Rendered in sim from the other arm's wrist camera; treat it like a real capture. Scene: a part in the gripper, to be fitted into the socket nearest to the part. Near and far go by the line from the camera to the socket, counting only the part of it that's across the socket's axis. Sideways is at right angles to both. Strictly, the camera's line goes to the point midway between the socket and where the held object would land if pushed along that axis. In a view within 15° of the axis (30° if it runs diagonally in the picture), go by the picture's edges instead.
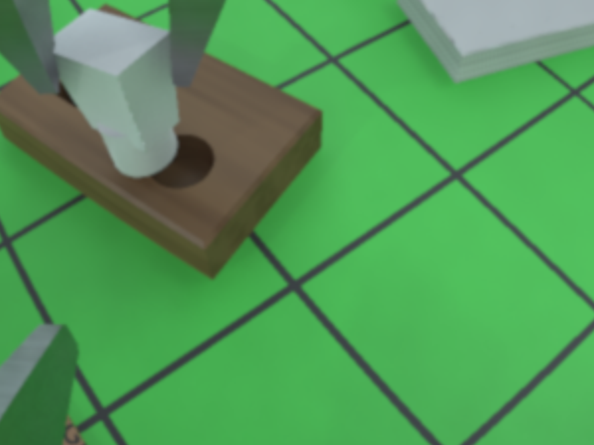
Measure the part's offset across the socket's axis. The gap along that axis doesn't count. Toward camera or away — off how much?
3.1 mm away from the camera.
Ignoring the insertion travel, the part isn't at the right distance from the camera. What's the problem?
It's too far from the camera.
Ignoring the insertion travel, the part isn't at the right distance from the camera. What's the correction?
Bring it closer to the camera.
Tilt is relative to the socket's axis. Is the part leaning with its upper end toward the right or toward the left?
Its upper end is leaning toward the left.
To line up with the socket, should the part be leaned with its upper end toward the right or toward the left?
Its upper end should be leaned toward the right.
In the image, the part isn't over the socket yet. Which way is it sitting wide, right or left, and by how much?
Left, 6.8 mm
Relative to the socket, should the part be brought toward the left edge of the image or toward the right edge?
It should be brought toward the right edge.
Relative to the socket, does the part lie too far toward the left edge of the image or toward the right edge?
It lies too far toward the left edge.
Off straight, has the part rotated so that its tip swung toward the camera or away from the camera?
Toward the camera
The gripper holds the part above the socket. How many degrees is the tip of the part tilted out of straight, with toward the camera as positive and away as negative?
+10.4°
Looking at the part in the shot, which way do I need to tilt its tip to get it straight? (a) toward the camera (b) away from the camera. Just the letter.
b
